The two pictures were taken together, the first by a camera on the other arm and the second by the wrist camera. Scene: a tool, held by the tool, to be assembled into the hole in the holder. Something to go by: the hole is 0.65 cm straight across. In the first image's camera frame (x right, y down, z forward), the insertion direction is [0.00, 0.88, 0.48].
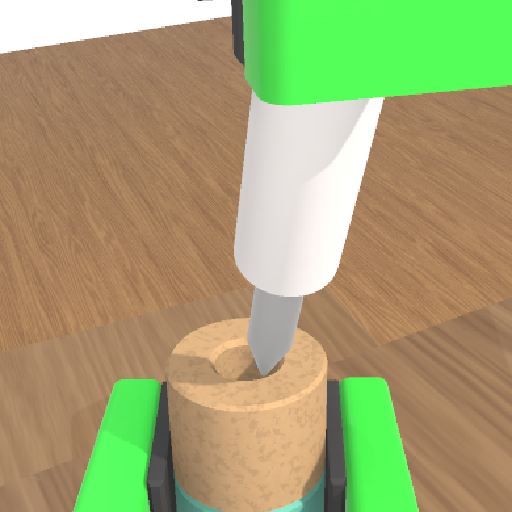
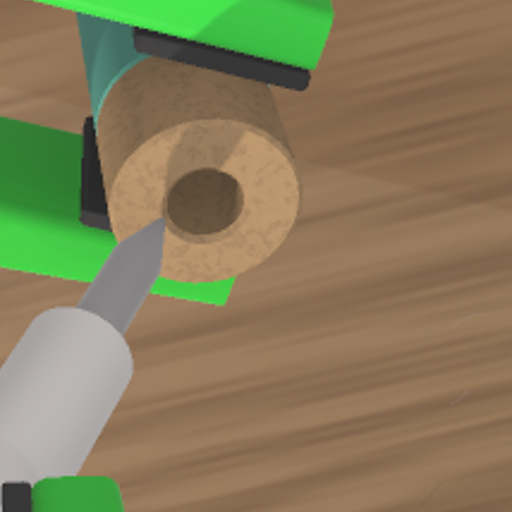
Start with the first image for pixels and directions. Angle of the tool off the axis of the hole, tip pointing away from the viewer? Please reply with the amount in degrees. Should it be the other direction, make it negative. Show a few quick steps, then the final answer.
If it were straight, the tool would be seen about 55° from end-on
It's seen about 31° from end-on
Its rear end leans 55 - 31 = 24° toward the viewer, so its tip points away from the viewer
Final answer: 24

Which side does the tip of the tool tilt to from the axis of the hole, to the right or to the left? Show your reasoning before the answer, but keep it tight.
Tip at (263, 373)
30 mm back along its center line: (304, 161)
If it were straight, that would be at (257, 71)
The difference has a component of 40.0 px to the right
At about 13.05 px/mm, that's 40.0 / 13.05 = 3.1 mm
Its rear end leans asin(3.1 / 30) = 6° that way, so its tip points to the left
Final answer: left

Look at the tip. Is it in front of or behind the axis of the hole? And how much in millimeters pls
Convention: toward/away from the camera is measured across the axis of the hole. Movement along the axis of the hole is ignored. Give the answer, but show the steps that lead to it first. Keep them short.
The first image: tip at (263, 373), hole at (246, 358)
The second image: tip at (161, 220), hole at (206, 206)
Let g be the gap along the axis, d the offset away from the first image's camera, and s the offset to the right in the first image
s ≈ 1.6 mm
In the first image it looks -1.5 mm out along the axis: 0.83 g + 0.56 d - 0.01 s = -1.5
In the second image it looks -3.9 mm across the axis (right is positive): 0.89 d - 0.45 s = -3.9
Solving: g = 0.6 mm, d = -3.6 mm
Final answer: 3.6 mm in front
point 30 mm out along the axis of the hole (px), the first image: (238, 67)
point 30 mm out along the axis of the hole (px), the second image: (265, 441)
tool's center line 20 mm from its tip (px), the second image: (75, 360)
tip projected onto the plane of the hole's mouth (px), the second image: (160, 216)
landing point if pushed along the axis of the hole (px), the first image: (263, 378)
